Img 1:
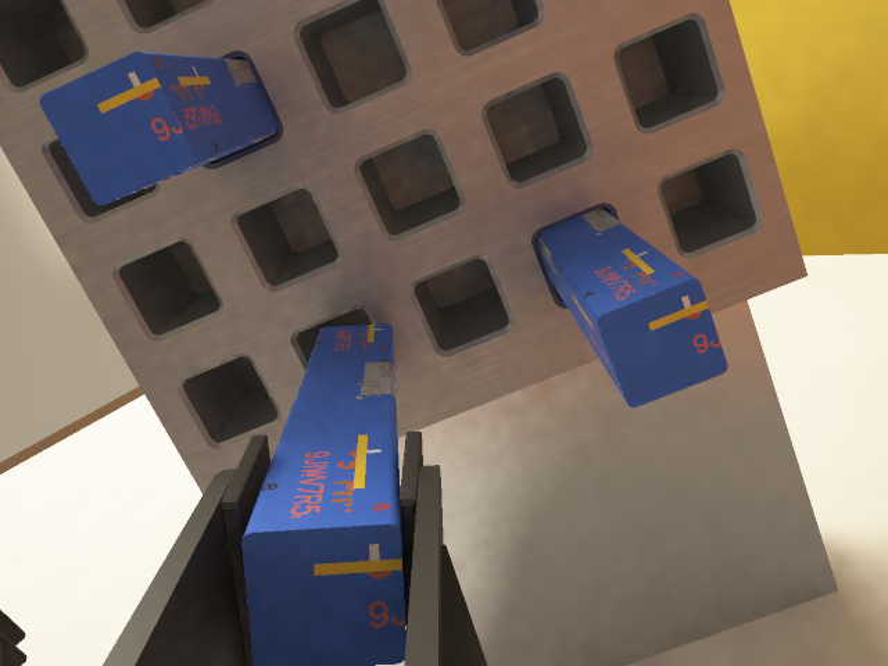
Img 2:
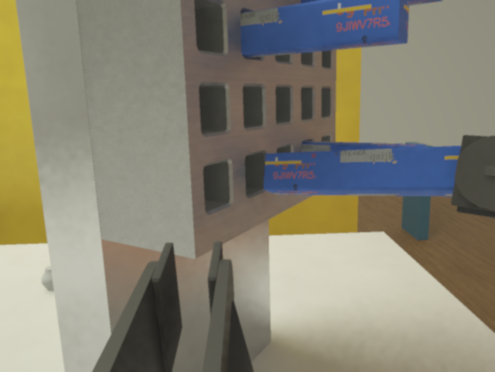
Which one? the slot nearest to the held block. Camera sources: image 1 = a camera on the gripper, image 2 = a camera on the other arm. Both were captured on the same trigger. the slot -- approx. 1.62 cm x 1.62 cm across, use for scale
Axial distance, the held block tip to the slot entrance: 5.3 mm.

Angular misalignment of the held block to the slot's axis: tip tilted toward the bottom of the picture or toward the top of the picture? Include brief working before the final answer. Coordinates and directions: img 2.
Tip at (272, 174)
50 mm back along its center line: (399, 172)
If it were straight, that would be at (397, 183)
The difference has a component of 11.4 px toward the top of the picture
At about 2.81 px/mm, that's 11.4 / 2.81 = 4.1 mm
Its rear end leans asin(4.1 / 50) = 5° that way, so its tip points toward the bottom of the picture
Answer: Down

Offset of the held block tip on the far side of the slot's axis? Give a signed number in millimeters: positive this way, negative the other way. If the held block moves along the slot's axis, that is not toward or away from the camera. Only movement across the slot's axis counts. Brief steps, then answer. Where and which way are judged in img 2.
Img 2: tip at (272, 174), slot at (256, 173)
Img 1: tip at (358, 360), slot at (344, 355)
Let g be the gap along the axis, d the offset away from img 2's camera, and s the offset downward in img 2
s ≈ 0.0 mm
In img 2 it looks 6.4 mm out along the axis: 0.87 g + 0.49 d = 6.4
In img 1 it looks 3.1 mm across the axis (right is positive): 0.88 d + 0.47 s = 3.1
Solving: g = 5.4 mm, d = 3.5 mm
Answer: 3.5

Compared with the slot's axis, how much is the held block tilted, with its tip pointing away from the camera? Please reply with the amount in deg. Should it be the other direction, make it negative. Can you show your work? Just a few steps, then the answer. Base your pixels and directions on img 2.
Tip at (272, 174)
50 mm back along its center line: (399, 172)
If it were straight, that would be at (397, 183)
The difference has a component of 1.8 px further from the camera
At about 0.57 px/mm, that's 1.8 / 0.57 = 3.2 mm
Its rear end leans asin(3.2 / 50) = 4° that way, so its tip points nearer to the camera
Answer: -4

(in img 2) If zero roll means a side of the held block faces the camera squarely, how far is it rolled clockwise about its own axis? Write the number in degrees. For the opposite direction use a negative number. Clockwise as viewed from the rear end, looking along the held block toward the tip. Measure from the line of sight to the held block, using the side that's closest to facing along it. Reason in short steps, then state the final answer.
Across its tip, its midline runs from (270, 192) to (273, 157)
Square to the camera, that would run from (272, 192) to (271, 156)
So it's rolled about 12° clockwise
Answer: 12

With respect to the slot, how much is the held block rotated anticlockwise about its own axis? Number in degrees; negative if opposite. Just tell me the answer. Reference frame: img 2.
-21
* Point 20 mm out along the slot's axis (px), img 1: (334, 391)
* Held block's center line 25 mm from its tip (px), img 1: (353, 397)
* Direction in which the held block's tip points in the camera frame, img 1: [-0.07, -0.21, 0.97]
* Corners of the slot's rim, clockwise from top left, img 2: (246, 156), (265, 151), (266, 189), (247, 196)
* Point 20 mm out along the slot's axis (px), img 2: (301, 176)
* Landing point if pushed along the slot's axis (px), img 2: (260, 173)
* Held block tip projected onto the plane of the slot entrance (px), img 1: (360, 352)

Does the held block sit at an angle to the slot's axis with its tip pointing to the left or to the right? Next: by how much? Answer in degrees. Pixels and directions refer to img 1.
Left, 1°

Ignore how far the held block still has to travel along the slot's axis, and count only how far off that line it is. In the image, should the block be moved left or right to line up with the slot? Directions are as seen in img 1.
Left
